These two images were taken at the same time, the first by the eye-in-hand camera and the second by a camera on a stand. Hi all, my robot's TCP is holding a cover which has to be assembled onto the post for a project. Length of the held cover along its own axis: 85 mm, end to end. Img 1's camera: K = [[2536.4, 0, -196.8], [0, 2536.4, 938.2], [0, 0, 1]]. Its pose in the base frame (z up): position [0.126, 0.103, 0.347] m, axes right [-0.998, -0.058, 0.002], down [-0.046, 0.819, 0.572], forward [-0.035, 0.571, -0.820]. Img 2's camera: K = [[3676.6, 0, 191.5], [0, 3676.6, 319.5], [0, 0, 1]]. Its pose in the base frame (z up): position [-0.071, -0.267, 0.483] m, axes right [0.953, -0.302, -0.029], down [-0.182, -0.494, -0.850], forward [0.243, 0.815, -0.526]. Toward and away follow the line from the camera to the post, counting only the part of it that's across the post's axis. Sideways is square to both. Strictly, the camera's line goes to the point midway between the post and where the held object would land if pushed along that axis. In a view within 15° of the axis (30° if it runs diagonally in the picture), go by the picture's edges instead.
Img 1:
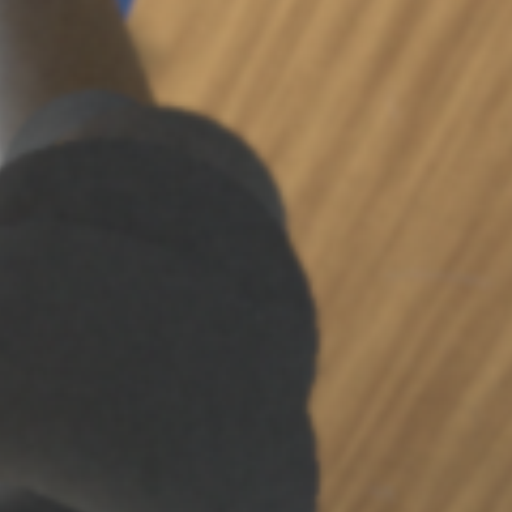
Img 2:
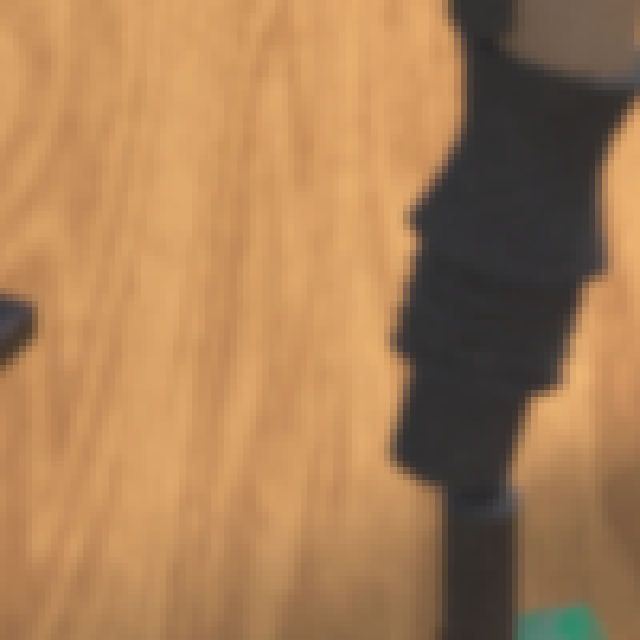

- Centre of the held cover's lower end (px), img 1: (152, 237)
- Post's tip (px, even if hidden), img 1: (91, 188)
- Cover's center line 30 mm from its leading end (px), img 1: (78, 419)
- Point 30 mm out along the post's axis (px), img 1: (137, 348)
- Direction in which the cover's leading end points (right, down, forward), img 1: [0.26, -0.59, 0.77]
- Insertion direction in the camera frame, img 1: [0.00, -0.57, 0.82]
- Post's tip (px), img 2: (480, 486)
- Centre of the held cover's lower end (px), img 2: (448, 465)
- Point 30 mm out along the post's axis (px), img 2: (482, 318)
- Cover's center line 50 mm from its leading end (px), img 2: (527, 164)
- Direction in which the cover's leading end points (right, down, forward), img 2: [-0.20, 0.90, 0.40]
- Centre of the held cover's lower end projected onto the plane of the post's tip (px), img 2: (448, 484)
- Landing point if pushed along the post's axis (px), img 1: (147, 221)
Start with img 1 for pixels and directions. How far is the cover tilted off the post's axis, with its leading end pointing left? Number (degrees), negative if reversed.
-15
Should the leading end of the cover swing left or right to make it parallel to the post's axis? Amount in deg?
Left, 15°
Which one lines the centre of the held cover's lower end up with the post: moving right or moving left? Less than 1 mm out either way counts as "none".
Left
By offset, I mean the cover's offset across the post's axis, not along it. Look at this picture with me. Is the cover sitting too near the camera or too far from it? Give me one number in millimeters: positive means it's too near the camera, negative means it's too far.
-3.7 mm
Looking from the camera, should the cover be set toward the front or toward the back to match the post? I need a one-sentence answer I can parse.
It should be set toward the front.
